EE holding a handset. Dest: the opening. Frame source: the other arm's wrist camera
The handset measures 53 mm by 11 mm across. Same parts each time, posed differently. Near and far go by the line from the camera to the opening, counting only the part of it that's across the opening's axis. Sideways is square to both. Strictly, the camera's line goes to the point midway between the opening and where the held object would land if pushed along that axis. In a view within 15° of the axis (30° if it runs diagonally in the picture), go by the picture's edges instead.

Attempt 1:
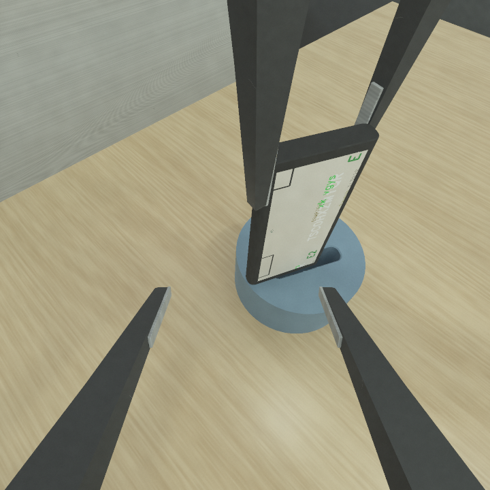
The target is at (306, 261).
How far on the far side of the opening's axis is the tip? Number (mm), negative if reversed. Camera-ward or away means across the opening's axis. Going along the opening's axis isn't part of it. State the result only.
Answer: -13.5

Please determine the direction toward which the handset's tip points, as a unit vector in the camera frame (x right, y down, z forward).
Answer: [-0.04, 0.53, 0.85]

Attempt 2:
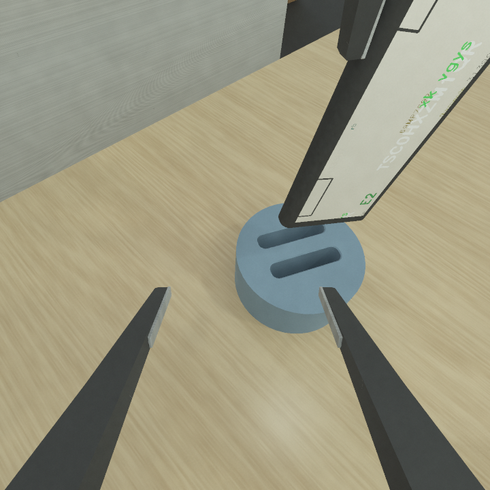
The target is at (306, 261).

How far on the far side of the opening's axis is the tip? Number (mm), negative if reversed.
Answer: -5.1

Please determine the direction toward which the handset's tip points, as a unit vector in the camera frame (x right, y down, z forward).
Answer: [-0.20, 0.56, 0.81]

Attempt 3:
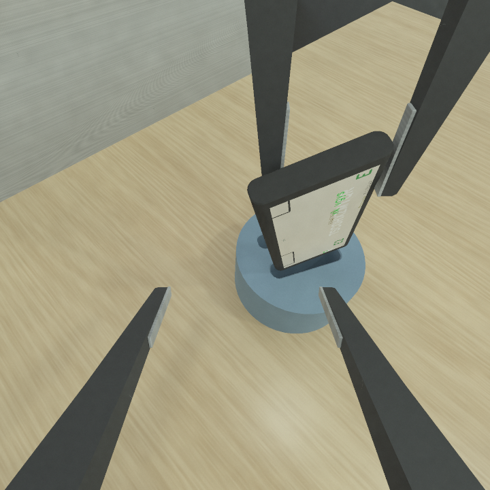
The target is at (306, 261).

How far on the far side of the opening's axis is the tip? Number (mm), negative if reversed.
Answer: 0.1

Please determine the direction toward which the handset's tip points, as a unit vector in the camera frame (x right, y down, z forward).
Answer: [0.17, 0.29, 0.94]

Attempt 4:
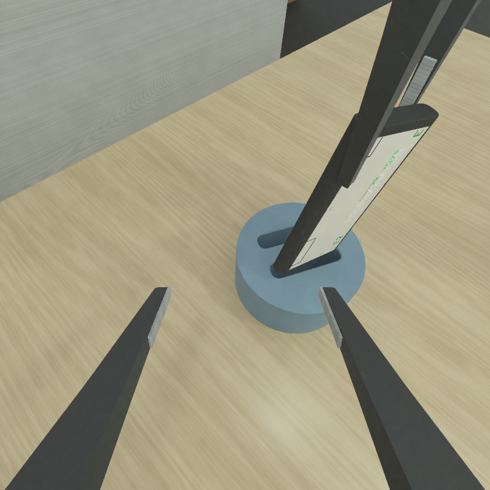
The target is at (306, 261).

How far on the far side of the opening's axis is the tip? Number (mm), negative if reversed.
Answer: -1.8

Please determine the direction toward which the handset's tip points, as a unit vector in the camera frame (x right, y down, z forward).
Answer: [-0.22, 0.59, 0.77]

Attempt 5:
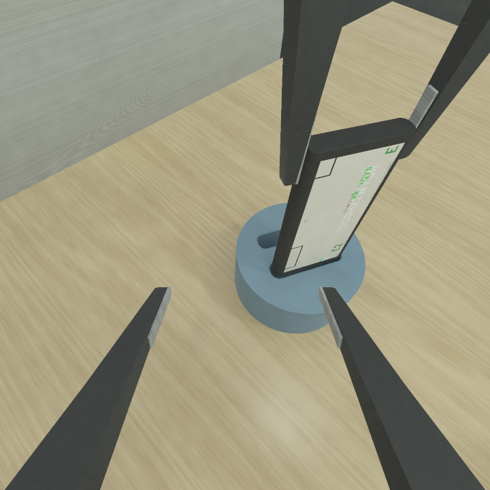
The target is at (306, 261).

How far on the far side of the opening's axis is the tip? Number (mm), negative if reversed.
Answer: 0.0

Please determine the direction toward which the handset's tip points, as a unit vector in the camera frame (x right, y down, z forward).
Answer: [-0.05, 0.54, 0.84]

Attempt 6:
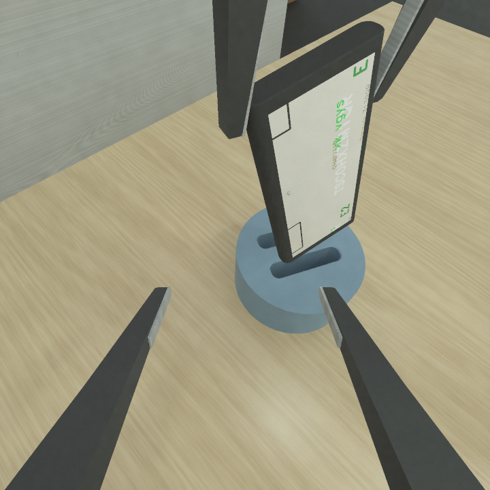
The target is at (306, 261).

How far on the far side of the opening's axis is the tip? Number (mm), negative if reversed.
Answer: -3.4

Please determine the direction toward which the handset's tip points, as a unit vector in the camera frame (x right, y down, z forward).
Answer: [0.21, 0.49, 0.85]

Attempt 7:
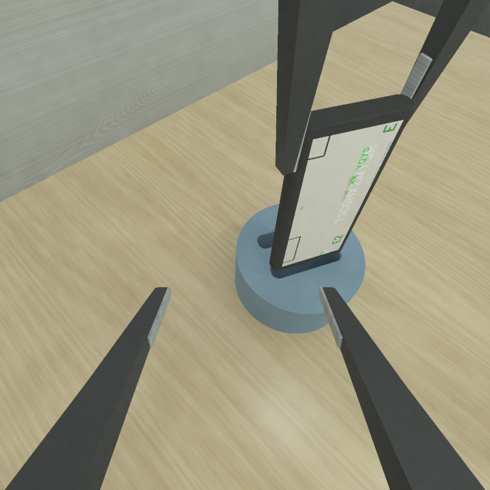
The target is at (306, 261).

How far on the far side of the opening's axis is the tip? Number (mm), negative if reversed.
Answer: -1.8

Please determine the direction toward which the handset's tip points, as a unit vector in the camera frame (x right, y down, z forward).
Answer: [-0.02, 0.56, 0.83]

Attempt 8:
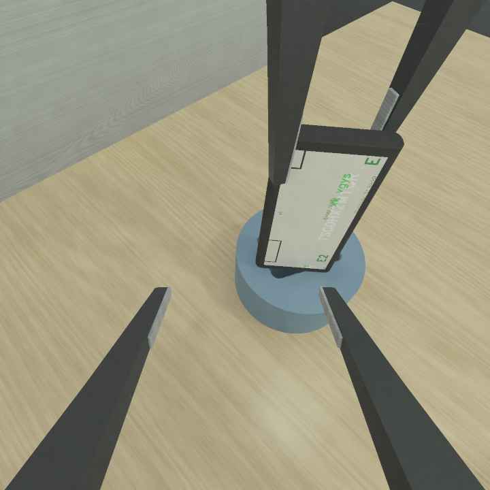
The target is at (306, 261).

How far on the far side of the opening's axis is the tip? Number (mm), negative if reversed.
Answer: -6.7

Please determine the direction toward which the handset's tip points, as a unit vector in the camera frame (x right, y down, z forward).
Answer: [-0.05, 0.54, 0.84]
